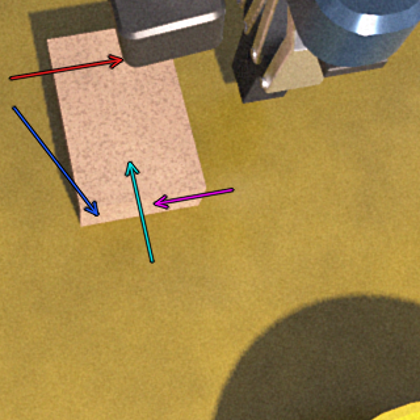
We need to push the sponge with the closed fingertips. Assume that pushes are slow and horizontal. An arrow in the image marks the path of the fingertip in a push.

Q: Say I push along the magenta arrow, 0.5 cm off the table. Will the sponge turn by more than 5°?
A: Yes.
